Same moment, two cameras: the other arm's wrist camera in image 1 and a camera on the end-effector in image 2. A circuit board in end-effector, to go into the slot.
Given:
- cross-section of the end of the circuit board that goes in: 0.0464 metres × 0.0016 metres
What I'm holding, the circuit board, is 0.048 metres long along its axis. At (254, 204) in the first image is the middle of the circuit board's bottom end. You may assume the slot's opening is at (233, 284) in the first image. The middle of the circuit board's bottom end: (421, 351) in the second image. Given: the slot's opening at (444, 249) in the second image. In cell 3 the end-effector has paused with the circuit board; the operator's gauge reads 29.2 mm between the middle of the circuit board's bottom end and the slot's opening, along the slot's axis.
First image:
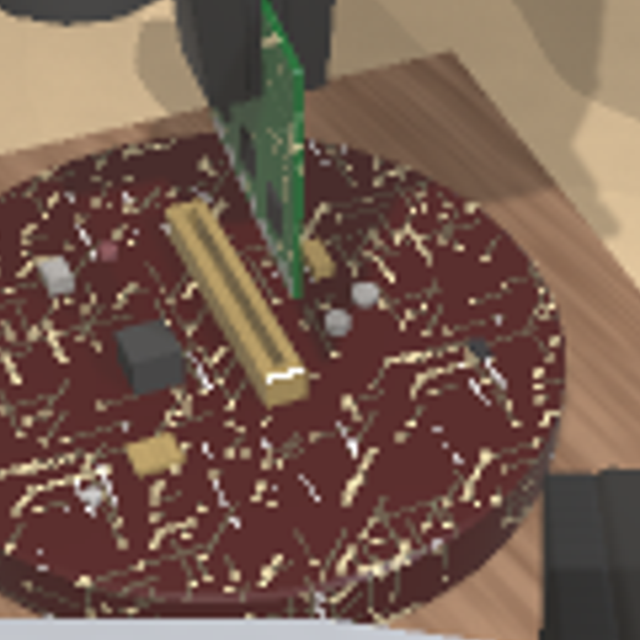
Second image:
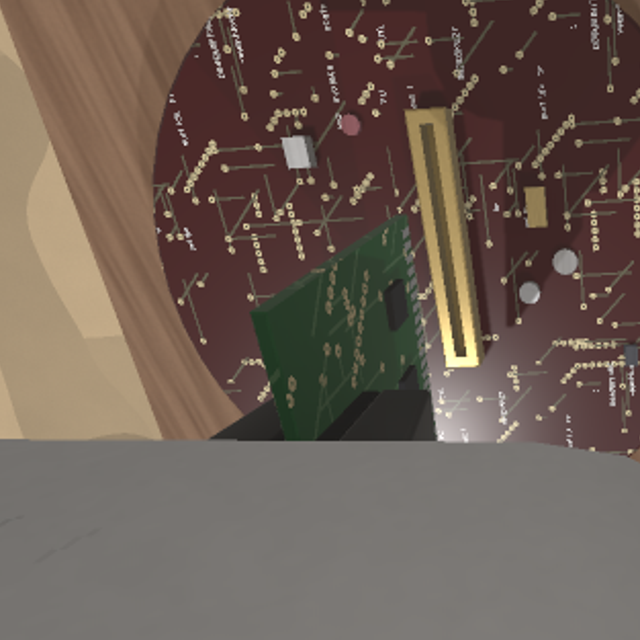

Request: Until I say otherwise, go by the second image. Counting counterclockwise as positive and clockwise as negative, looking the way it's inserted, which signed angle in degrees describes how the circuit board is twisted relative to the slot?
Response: -4°
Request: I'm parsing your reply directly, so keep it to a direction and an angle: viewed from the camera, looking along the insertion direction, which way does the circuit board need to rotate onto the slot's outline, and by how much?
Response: counterclockwise 4°
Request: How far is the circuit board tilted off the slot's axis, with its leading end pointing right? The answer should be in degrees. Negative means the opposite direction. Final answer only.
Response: 1
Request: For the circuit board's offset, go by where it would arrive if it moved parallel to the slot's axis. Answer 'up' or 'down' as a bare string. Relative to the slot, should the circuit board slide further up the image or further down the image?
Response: up
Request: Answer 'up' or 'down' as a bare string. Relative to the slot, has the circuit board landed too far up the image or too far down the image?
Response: down
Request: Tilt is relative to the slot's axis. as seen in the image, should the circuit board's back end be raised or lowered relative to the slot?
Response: it should be raised.
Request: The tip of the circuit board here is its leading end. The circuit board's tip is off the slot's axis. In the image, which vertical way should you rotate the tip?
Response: Down
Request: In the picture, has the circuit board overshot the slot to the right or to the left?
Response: It has overshot to the right.
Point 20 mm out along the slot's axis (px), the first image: (228, 200)
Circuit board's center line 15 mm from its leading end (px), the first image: (252, 138)
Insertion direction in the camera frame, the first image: [-0.06, 0.63, 0.77]
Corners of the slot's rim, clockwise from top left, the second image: (419, 124), (432, 122), (467, 356), (455, 357)
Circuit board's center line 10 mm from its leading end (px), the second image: (406, 374)
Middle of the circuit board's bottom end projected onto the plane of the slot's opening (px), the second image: (454, 313)
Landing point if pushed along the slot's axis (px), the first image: (259, 330)
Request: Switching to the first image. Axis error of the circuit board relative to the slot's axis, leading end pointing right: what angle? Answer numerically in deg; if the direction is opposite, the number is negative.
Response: -1
